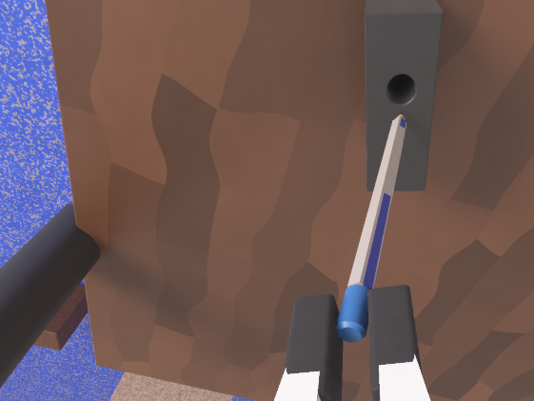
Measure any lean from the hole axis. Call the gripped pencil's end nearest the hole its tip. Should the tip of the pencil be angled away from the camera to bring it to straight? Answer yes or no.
no
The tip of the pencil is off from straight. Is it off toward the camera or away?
away
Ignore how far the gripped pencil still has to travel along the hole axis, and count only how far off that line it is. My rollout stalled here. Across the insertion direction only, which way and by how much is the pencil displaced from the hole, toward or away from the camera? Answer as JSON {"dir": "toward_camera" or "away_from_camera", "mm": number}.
{"dir": "away_from_camera", "mm": 11}
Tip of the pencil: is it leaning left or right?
Right.
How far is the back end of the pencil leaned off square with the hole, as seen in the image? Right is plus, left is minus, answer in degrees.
-7.1°
